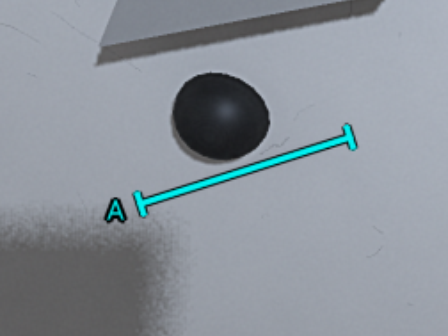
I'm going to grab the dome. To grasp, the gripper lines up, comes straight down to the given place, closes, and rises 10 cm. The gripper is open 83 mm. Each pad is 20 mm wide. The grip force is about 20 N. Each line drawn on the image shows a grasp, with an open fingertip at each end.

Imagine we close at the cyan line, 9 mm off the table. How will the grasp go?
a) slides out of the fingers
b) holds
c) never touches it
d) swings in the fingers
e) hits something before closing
a
